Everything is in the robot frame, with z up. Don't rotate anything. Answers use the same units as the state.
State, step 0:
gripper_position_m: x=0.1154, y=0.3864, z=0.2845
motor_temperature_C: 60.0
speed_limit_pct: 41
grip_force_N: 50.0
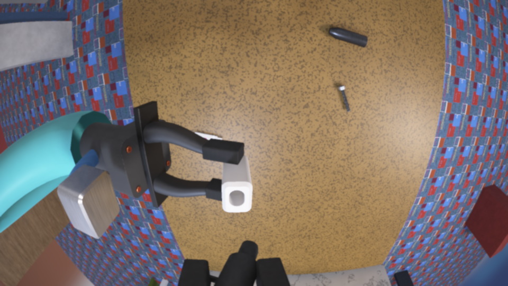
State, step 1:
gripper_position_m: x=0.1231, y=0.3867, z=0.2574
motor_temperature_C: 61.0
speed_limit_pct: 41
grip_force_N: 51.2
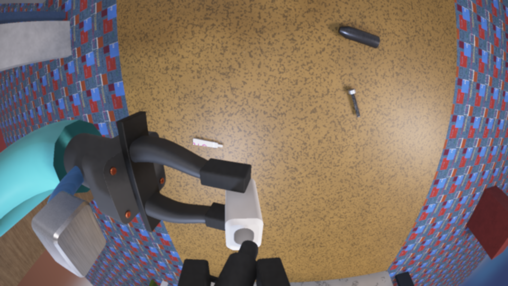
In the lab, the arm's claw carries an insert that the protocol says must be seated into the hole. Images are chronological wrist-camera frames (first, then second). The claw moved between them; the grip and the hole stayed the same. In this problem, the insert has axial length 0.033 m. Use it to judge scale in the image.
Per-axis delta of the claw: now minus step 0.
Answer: x=0.0077, y=0.0003, z=-0.0271
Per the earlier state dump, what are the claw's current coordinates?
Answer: x=0.1231, y=0.3867, z=0.2574
